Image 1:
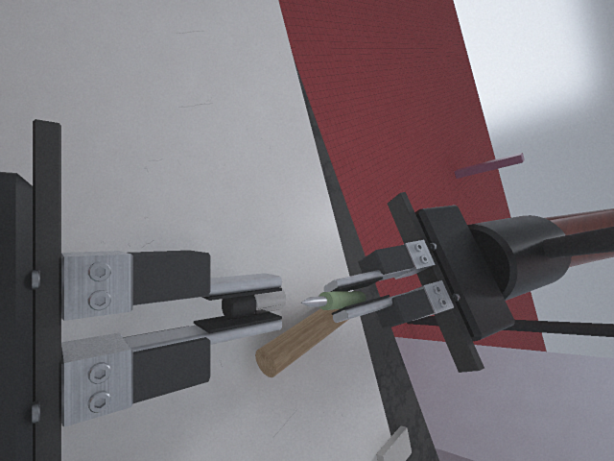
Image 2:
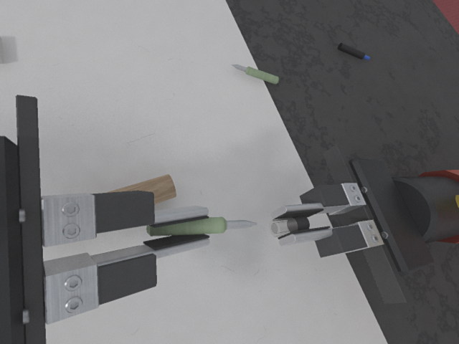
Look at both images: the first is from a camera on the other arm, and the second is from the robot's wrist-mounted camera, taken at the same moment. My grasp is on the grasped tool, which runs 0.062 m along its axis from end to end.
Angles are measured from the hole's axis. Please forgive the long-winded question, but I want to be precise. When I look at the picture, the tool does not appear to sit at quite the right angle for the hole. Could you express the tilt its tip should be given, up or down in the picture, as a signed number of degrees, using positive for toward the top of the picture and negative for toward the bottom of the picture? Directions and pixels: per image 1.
-5°

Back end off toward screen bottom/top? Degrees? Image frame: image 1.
Toward screen bottom, 5°

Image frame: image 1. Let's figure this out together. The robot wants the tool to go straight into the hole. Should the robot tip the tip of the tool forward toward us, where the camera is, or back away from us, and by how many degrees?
Back away from us, 19 degrees.

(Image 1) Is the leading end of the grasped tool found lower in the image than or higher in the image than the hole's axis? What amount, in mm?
4.1 mm lower

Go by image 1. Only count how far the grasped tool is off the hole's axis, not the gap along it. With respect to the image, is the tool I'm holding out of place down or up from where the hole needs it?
down

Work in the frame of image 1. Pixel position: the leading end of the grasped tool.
[301, 302]

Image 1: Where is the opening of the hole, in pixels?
[279, 297]

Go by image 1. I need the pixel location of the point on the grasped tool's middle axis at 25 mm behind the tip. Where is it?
[329, 300]

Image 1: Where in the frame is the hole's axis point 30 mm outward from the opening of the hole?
[330, 288]

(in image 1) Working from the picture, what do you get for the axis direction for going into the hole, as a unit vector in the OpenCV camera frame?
[-0.79, 0.03, -0.62]

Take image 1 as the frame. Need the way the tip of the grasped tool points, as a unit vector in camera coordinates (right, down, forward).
[-0.57, -0.14, -0.81]

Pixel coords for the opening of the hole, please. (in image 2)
[274, 228]

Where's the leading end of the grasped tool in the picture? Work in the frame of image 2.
[257, 223]

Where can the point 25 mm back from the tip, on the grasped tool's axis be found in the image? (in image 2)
[214, 225]

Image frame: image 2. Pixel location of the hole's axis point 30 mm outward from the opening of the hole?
[231, 235]

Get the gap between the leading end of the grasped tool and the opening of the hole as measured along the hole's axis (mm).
11.6

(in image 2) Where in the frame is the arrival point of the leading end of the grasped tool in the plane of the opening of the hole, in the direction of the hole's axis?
[273, 221]

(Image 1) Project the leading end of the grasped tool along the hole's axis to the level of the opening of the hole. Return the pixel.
[280, 306]

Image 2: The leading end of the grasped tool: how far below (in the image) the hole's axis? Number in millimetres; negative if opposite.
-4.1

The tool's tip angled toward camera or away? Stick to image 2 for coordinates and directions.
toward

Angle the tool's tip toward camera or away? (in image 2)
away
